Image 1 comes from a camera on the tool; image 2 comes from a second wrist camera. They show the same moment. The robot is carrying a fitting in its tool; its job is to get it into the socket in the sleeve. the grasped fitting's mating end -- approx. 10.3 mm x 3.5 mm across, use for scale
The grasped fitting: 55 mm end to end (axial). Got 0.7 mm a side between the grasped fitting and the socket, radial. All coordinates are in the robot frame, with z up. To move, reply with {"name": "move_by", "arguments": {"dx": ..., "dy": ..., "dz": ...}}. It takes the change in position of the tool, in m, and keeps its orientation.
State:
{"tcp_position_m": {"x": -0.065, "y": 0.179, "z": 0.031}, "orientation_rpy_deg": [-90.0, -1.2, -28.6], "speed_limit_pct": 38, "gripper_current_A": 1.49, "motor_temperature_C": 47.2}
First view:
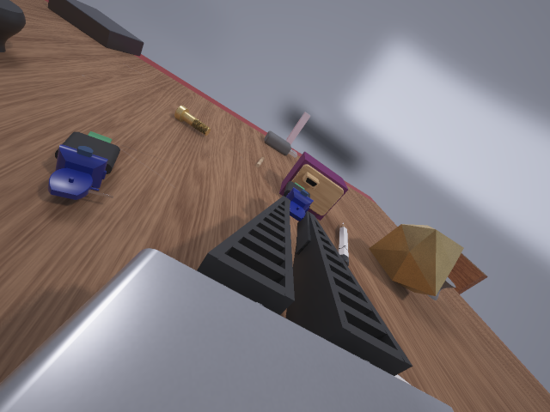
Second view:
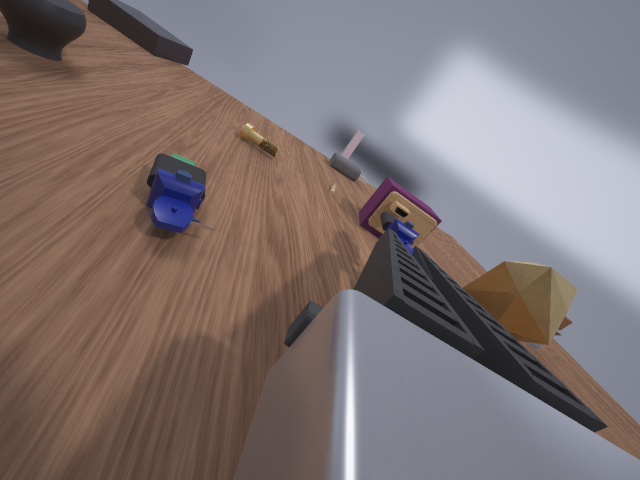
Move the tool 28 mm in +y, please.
{"name": "move_by", "arguments": {"dx": 0.000, "dy": 0.028, "dz": 0.000}}
